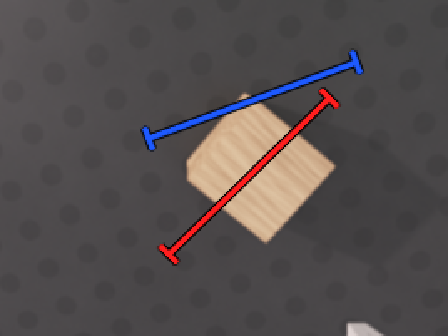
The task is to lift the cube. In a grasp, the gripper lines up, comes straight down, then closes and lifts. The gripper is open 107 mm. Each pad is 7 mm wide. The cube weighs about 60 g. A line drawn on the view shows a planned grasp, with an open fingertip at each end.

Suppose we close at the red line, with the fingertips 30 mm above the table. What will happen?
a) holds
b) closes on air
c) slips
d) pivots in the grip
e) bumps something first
a
